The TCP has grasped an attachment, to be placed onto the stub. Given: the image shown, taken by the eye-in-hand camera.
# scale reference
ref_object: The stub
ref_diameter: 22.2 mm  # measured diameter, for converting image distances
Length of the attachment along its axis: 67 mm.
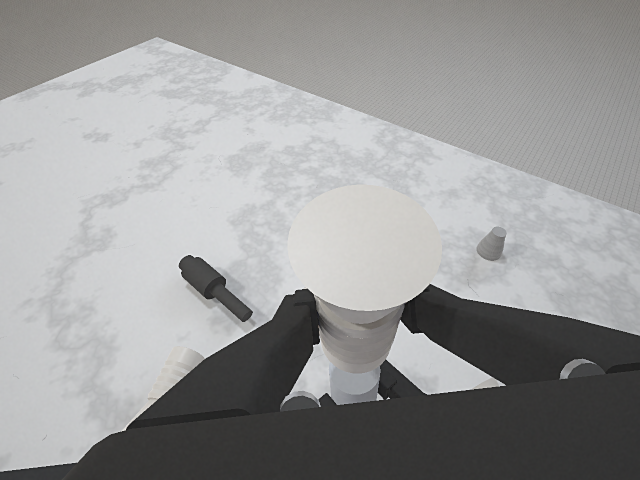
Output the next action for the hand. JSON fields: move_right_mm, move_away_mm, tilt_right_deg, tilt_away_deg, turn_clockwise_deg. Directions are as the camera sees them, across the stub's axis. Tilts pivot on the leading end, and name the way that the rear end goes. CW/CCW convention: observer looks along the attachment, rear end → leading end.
{"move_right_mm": -0.3, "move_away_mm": -2.9, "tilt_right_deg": -1, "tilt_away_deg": 9, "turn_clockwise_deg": 0}
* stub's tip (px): (354, 368)
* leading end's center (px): (355, 337)
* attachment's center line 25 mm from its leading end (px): (357, 311)
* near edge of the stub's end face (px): (353, 394)
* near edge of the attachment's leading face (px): (354, 373)
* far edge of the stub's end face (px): (355, 345)
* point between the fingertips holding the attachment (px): (356, 303)
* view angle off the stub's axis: 25°
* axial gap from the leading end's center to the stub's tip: 21.2 mm
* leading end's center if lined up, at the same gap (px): (355, 344)
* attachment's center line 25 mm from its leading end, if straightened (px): (356, 301)
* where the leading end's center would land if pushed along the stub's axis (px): (355, 362)
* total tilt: 9°
